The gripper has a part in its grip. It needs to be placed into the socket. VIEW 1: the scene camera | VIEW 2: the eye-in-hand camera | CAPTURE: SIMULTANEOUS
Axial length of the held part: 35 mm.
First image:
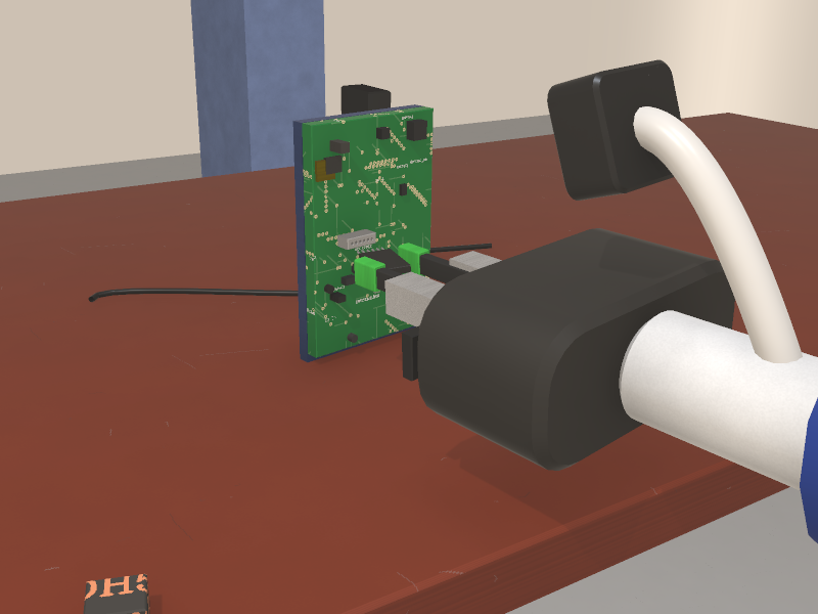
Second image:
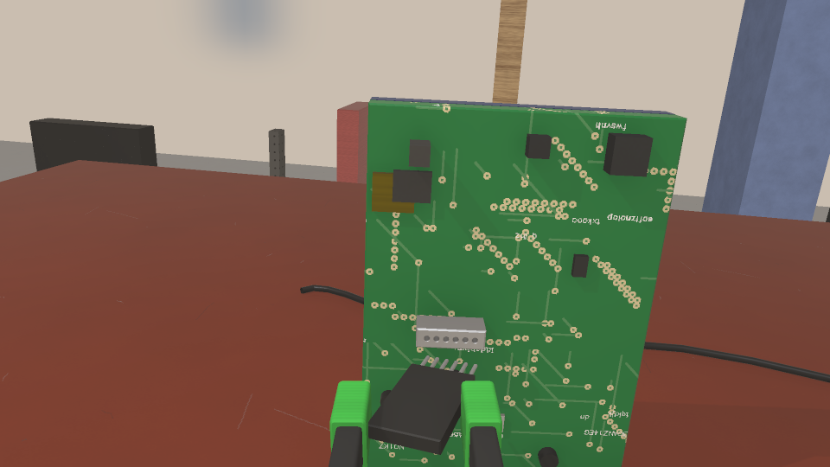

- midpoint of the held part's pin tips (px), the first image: (369, 249)
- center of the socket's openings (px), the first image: (362, 241)
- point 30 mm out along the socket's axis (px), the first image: (402, 255)
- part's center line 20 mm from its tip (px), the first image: (383, 262)
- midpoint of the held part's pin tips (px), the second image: (451, 361)
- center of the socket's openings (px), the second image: (450, 339)
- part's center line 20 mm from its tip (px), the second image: (426, 402)
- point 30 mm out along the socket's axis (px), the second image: (458, 405)
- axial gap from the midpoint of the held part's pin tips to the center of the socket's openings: 6 mm
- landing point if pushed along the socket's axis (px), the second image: (450, 350)
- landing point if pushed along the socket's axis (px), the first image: (362, 247)
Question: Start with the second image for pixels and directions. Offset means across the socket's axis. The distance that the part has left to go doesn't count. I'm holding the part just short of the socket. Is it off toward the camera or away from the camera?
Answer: It's off away from the camera.
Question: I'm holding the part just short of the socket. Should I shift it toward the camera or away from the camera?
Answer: I should shift it toward the camera.
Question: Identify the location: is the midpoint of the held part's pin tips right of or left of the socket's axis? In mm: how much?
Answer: 0 mm
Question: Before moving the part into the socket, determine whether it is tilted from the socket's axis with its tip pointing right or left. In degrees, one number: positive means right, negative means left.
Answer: +20
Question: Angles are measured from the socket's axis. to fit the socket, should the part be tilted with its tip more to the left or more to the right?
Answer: left
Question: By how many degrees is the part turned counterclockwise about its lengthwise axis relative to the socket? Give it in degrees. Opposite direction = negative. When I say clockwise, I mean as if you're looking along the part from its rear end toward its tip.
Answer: +3
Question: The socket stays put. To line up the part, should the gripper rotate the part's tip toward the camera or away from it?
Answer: Rotate the tip 3° toward the camera.
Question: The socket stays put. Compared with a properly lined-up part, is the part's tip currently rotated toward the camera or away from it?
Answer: The tip is rotated 3° away from the camera.
